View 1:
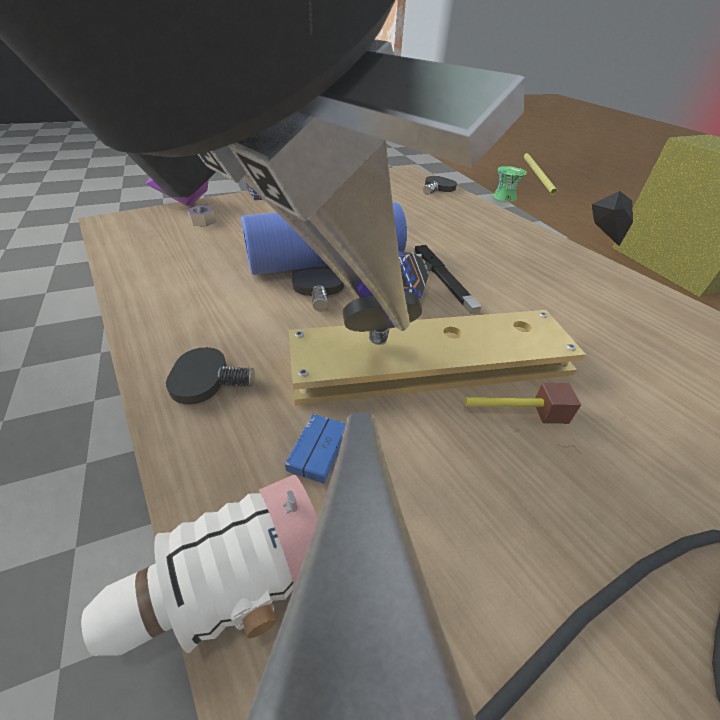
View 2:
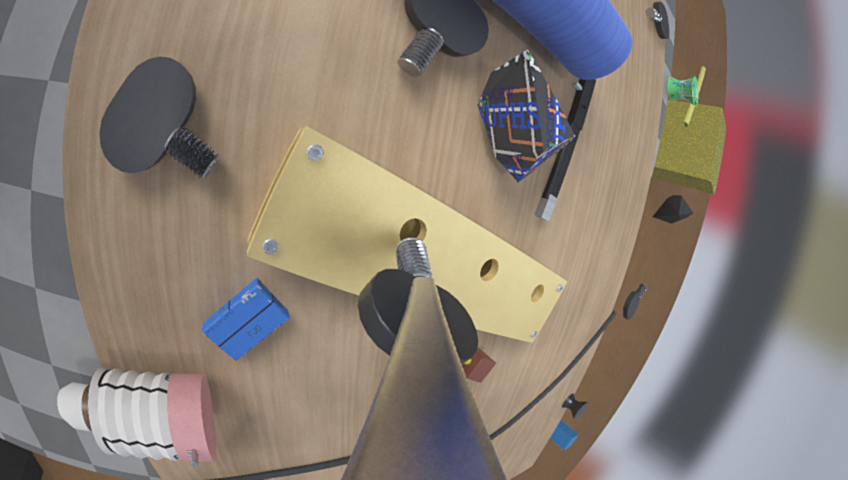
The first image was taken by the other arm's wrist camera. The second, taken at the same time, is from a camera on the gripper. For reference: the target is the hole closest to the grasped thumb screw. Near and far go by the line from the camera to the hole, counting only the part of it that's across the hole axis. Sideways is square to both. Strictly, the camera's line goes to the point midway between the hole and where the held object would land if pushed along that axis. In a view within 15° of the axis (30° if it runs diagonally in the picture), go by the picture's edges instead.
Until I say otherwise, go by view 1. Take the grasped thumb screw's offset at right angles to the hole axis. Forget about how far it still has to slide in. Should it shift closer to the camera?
No
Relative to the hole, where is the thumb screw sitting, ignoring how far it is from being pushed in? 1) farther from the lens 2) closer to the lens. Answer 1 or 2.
2
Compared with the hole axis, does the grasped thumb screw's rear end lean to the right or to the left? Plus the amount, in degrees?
right, 2 degrees
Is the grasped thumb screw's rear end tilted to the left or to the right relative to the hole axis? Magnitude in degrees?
right, 2 degrees
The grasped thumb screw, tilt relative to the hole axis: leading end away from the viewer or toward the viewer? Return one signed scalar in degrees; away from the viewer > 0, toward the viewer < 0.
28
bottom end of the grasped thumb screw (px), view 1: [378, 336]
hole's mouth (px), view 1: [378, 338]
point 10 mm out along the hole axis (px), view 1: [380, 323]
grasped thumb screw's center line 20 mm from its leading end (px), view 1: [380, 319]
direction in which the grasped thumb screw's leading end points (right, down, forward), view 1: [-0.02, 0.34, 0.94]
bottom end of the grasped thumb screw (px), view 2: [410, 248]
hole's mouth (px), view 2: [413, 233]
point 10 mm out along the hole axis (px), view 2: [428, 242]
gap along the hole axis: 5.4 mm
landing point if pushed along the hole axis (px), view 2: [403, 243]
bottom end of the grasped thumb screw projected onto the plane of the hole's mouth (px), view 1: [377, 344]
